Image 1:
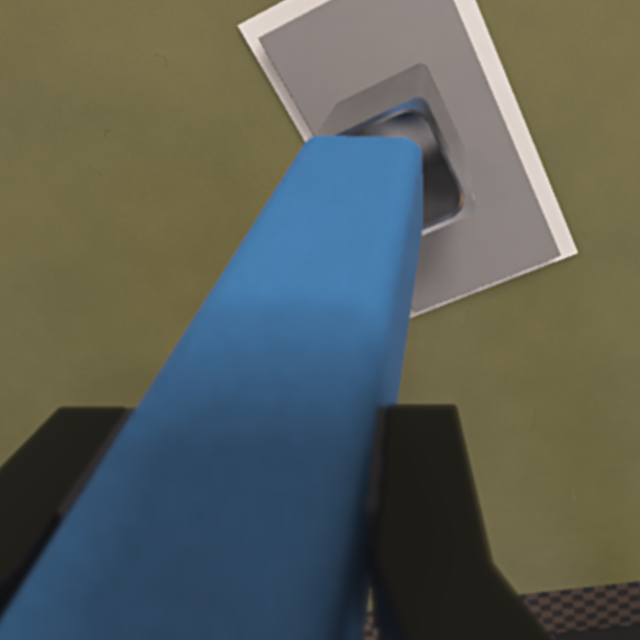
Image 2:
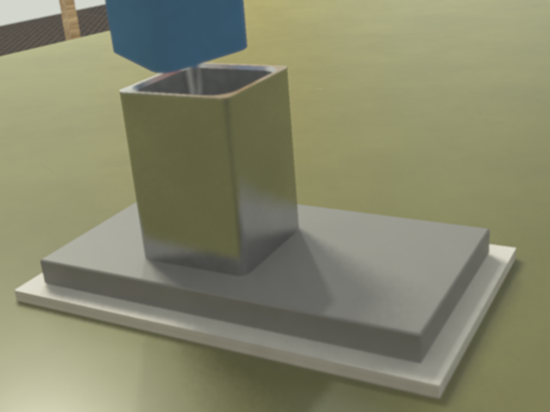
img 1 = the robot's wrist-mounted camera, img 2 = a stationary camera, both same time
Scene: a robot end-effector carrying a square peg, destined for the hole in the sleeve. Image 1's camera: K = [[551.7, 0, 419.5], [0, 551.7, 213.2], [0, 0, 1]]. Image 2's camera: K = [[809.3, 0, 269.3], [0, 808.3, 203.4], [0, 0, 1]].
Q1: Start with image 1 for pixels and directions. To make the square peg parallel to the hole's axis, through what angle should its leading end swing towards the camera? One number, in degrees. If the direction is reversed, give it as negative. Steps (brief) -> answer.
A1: Leading end at [364, 190]
50 mm back along its center line: [313, 337]
If it were straight, that would be at [331, 309]
The difference has a component of 33.2 px farther from the camera
At about 5.06 px/mm, that's 33.2 / 5.06 = 6.6 mm
Its back end leans asin(6.6 / 50) = 8° that way, so its leading end points closer to the camera
=> -8
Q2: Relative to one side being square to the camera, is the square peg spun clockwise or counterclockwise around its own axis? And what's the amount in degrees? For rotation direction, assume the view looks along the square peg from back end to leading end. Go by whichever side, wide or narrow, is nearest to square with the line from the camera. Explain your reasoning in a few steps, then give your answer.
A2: Across its leading end, its midline runs from [307, 188] to [422, 192]
Square to the camera, that would run from [308, 171] to [419, 209]
So it's rolled about 20° counterclockwise
=> counterclockwise, 20°
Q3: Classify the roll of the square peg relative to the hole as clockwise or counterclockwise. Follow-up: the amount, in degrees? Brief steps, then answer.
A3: Across its leading end, its midline runs from [307, 188] to [422, 192]
Matched to the hole, that would run from [315, 210] to [416, 169]
So it's rolled about 25° clockwise
=> clockwise, 25°
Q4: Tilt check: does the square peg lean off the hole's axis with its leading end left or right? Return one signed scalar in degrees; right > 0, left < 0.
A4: 2
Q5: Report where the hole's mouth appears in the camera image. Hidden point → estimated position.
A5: [391, 182]
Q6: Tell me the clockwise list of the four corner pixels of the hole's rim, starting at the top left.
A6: [312, 155], [418, 105], [467, 207], [367, 250]
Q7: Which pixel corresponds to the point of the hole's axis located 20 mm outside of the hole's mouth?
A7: [385, 214]
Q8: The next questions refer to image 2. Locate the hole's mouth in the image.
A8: [205, 78]
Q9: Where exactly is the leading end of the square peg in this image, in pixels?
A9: [179, 48]
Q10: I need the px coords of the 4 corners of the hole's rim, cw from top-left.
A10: [127, 89], [189, 63], [279, 67], [223, 95]
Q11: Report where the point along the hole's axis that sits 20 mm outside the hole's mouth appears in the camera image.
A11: [196, 3]
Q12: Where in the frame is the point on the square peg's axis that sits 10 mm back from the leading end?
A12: [175, 10]
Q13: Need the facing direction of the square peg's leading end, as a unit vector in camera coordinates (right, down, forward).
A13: [0.07, 0.86, 0.50]
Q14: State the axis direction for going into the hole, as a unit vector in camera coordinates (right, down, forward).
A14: [0.08, 0.92, 0.38]
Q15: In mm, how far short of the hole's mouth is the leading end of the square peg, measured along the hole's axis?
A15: 9.1 mm
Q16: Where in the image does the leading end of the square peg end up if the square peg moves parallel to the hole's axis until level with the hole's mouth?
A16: [183, 82]
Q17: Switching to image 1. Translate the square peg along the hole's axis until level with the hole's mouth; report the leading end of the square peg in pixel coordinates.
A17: [368, 177]
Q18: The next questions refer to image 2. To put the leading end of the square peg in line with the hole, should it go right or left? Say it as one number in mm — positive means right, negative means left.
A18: 5.8
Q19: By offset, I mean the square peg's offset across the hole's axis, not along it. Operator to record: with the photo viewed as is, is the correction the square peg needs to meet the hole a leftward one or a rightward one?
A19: Rightward
